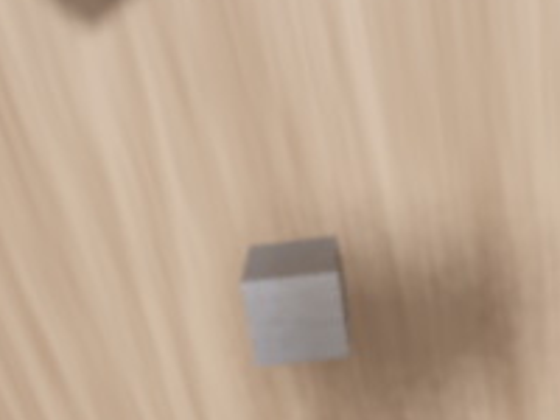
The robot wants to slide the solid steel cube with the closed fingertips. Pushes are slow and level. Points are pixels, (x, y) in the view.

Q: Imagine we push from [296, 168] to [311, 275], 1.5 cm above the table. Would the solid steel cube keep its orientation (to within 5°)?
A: No

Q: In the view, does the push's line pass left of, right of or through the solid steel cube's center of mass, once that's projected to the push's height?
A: Right of it

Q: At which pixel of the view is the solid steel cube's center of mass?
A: [297, 299]

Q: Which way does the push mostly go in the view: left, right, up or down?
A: down
